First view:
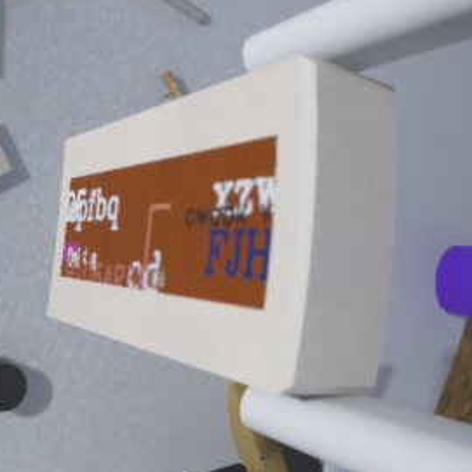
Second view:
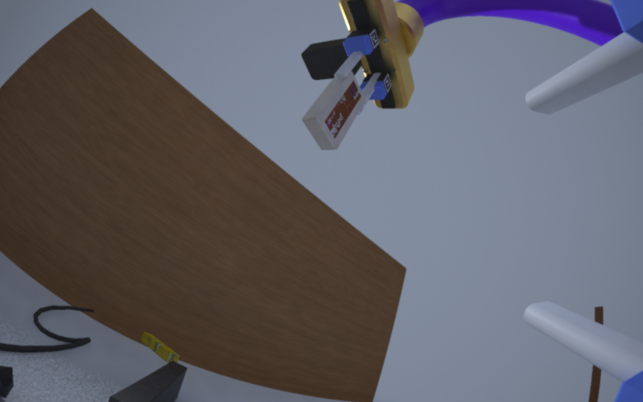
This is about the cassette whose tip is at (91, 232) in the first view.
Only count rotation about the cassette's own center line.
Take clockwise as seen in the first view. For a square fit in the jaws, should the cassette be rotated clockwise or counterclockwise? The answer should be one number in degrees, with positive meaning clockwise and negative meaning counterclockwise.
-6
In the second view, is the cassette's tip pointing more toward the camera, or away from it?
Toward
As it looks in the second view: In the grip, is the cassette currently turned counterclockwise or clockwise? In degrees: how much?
6° counterclockwise
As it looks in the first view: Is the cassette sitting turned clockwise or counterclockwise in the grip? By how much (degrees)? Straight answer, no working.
6° clockwise
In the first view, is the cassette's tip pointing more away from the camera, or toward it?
Away
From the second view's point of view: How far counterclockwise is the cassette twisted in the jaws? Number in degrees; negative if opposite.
6
